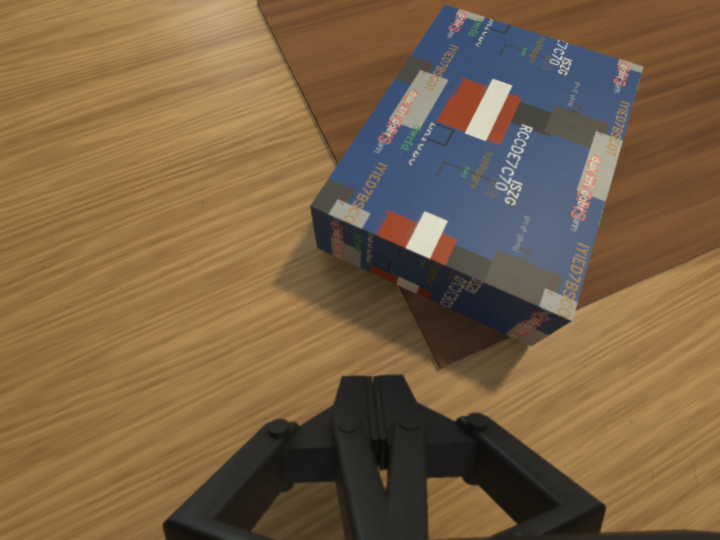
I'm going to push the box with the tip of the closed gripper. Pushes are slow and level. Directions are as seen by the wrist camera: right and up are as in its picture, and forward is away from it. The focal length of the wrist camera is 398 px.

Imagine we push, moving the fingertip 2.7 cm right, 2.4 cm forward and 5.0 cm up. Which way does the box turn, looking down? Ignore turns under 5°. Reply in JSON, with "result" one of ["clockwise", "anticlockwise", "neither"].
{"result": "neither"}
